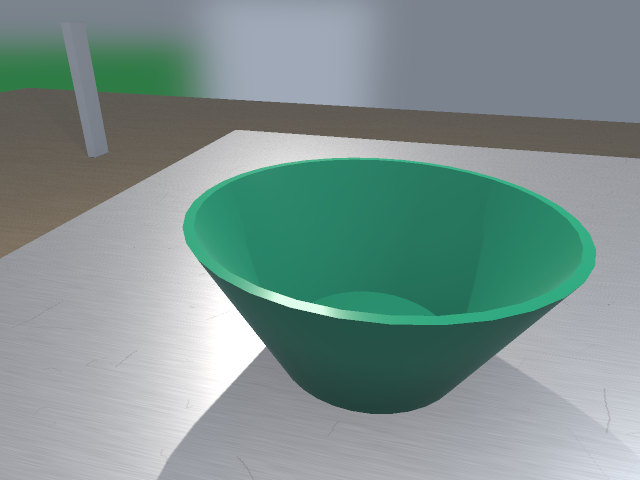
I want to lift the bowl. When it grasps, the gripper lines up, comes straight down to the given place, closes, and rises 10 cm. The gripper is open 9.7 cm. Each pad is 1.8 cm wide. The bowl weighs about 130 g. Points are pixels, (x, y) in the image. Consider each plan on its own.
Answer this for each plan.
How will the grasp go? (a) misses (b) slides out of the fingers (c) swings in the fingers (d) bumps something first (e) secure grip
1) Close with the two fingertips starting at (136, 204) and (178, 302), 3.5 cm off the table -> d
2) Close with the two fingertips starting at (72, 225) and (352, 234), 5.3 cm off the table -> c
